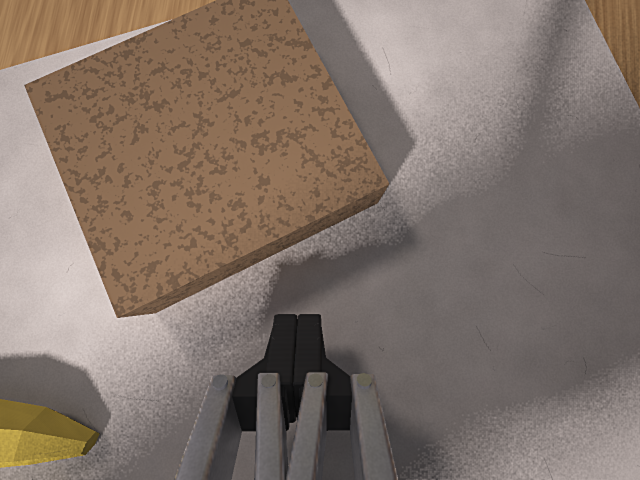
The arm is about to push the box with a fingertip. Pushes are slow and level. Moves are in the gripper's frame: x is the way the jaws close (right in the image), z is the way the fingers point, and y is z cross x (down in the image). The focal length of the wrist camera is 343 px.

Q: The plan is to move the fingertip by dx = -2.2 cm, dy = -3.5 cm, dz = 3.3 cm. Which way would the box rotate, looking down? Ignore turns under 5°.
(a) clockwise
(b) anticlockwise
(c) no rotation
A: c

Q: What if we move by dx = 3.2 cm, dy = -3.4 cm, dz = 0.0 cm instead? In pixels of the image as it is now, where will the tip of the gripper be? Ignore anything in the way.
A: [387, 268]
